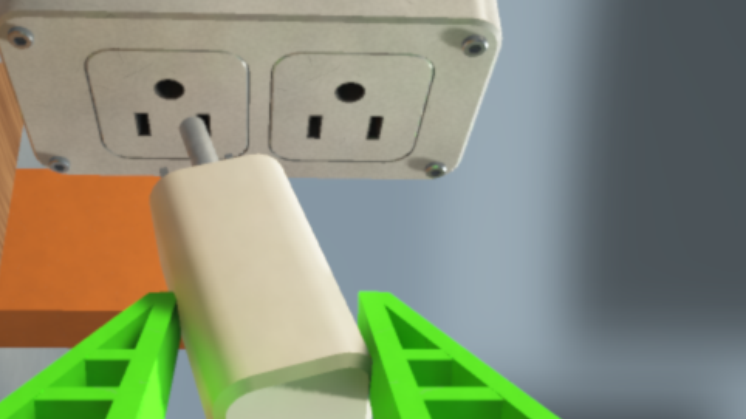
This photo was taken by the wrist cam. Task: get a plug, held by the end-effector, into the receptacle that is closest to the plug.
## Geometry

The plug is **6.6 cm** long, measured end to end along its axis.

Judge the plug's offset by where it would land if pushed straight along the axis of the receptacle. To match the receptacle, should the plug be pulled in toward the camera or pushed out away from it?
Pushed out

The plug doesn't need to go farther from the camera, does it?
Yes, it does.

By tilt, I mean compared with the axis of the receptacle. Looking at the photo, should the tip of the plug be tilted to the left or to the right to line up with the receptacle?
To the right.

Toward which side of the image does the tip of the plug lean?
Left

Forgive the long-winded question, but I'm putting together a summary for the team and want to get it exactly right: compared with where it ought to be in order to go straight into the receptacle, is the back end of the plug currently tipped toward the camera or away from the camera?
Toward

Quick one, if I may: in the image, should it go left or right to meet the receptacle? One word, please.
left
